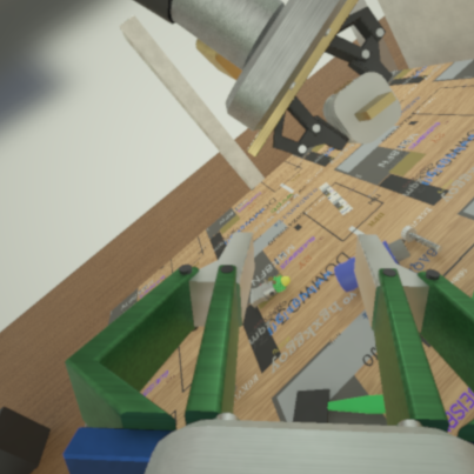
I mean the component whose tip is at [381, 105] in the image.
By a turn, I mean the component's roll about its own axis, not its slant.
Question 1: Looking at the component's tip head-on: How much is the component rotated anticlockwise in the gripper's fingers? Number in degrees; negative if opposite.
-18

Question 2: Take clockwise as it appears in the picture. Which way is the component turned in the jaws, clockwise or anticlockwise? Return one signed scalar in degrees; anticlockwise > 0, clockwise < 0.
-18

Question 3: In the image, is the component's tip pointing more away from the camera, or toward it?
toward

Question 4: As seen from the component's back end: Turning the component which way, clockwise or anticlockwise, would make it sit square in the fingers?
clockwise
